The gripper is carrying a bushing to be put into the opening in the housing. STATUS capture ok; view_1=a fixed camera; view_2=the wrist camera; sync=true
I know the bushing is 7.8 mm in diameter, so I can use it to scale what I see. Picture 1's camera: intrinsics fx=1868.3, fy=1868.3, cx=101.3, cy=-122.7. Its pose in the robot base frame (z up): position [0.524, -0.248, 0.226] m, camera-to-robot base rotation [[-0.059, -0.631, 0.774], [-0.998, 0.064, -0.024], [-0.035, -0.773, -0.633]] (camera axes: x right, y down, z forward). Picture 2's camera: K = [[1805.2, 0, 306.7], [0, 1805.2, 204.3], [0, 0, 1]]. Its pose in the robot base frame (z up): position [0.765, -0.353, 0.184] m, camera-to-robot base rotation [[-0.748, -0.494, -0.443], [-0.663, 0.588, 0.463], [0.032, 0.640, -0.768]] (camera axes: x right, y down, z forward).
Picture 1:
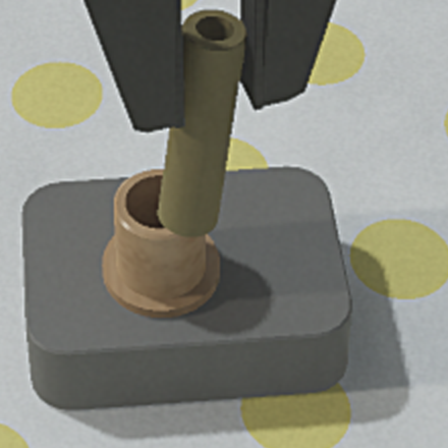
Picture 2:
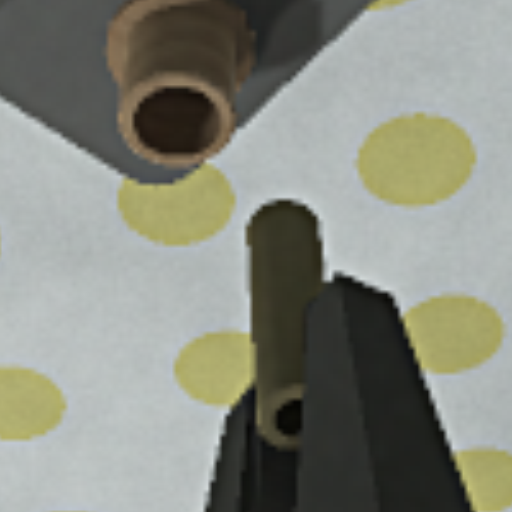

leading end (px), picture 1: [188, 215]
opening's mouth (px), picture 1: [159, 201]
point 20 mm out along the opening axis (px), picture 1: [157, 100]
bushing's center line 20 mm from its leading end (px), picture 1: [204, 98]
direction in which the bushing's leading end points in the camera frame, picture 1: [-0.08, 0.82, 0.57]
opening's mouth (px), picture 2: [177, 122]
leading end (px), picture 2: [283, 231]
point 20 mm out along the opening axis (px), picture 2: [173, 244]
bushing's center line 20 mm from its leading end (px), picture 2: [293, 345]
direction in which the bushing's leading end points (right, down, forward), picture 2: [-0.06, -0.53, 0.84]
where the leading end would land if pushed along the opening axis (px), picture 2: [281, 164]
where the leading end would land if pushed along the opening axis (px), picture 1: [188, 271]
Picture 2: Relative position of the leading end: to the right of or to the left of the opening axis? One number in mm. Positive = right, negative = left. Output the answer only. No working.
11
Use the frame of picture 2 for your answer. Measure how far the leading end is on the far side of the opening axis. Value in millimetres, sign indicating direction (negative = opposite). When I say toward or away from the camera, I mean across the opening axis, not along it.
6
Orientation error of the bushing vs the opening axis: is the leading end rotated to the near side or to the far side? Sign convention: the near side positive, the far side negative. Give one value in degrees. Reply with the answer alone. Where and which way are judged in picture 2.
-7.5
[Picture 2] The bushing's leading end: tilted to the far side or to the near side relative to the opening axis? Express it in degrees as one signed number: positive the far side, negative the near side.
7.5
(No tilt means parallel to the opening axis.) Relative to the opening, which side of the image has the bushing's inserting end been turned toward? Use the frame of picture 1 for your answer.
Left
